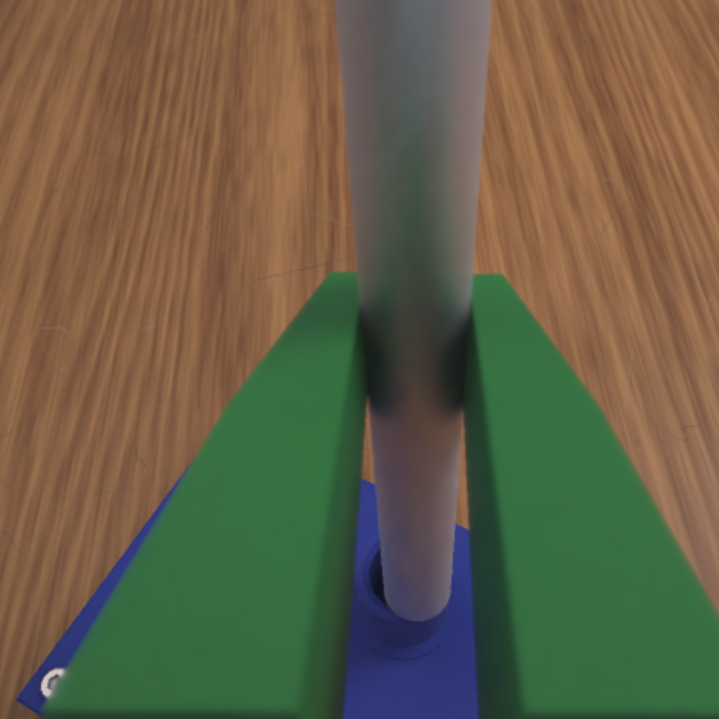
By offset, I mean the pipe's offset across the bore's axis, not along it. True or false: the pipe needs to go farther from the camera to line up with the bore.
True
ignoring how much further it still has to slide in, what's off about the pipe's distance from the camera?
it's too close
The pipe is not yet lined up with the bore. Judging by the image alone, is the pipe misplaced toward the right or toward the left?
Toward the right
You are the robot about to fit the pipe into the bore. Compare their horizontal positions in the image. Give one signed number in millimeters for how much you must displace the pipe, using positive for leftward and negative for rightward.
+2.4 mm
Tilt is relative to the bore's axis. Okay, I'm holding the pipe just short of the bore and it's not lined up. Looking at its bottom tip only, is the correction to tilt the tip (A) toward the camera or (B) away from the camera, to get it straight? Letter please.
B
